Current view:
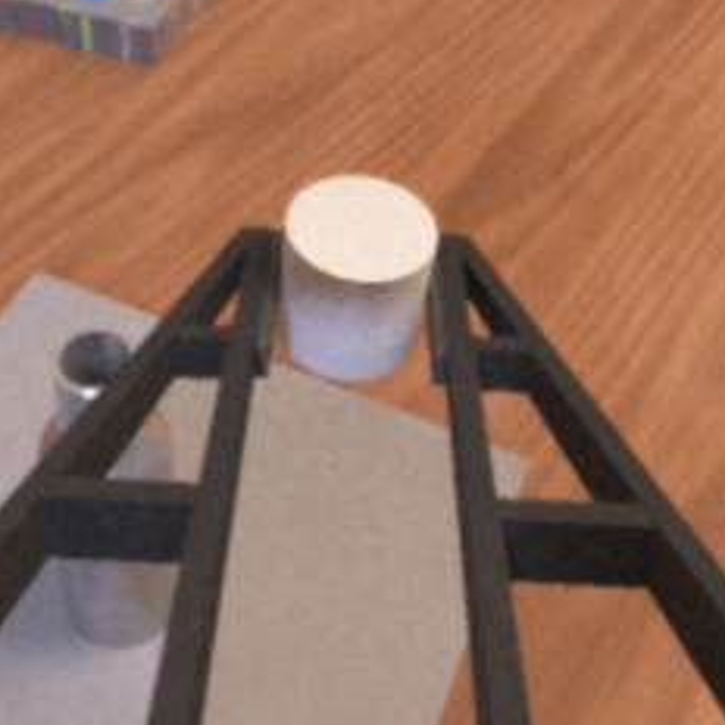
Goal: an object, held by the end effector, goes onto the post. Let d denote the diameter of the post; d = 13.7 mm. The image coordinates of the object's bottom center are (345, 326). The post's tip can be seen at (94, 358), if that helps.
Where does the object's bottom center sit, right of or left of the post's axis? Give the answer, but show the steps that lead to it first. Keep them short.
Bottom at (345, 326), post at (94, 358)
Gap along the axis ≈ 31.6 mm
Pushed straight on, it lands at (334, 473)
Its miss has a component of 235.2 px right
Scale that way ≈ 6.68 px/mm
Offset = 235.2 / 6.68 = 35.2 mm
Answer: Right
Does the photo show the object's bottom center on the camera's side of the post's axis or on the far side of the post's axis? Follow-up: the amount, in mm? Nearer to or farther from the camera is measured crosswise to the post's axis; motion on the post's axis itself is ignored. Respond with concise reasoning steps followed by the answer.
Bottom at (345, 326), post at (94, 358)
Gap along the axis ≈ 31.6 mm
Pushed straight on, it lands at (334, 473)
Its miss has a component of 127.5 px towards the camera
Scale that way ≈ 5.51 px/mm
Offset = 127.5 / 5.51 = 23.1 mm
Answer: Camera's side, 23.1 mm
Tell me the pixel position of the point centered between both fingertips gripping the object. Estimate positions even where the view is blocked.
(353, 245)
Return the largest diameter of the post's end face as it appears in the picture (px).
89 px
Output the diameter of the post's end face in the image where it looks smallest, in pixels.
68 px
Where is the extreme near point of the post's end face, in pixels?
(92, 393)
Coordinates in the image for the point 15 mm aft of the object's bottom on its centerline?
(359, 241)
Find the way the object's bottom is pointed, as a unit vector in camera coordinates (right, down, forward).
[-0.08, 0.80, 0.60]
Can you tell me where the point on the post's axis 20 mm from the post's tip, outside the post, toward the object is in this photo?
(83, 269)
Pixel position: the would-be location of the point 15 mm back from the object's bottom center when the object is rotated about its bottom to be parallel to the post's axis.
(352, 242)
